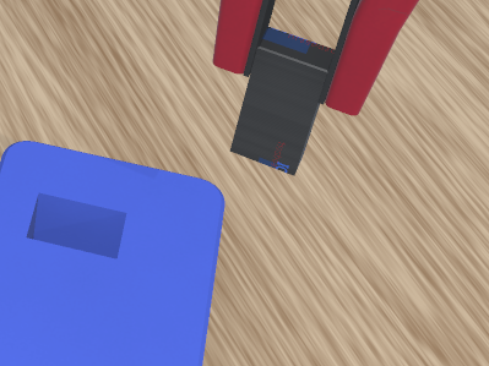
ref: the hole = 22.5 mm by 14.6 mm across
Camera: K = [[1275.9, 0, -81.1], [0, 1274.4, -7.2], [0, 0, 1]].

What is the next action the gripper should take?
Turn the held part 12° counterclockwise, as seen from its top. Move the held part 40.1 mm left and 17.7 mm closer to the camera. Then push it straight in.
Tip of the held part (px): (266, 153)
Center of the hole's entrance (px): (77, 225)
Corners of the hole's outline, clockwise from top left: (38, 192), (126, 212), (117, 259), (26, 237)
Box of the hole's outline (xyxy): [26, 192, 126, 259]
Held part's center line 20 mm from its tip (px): (283, 96)
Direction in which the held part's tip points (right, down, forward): [-0.01, 0.74, 0.67]
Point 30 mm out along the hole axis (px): (89, 145)
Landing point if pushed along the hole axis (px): (249, 211)
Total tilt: 0°
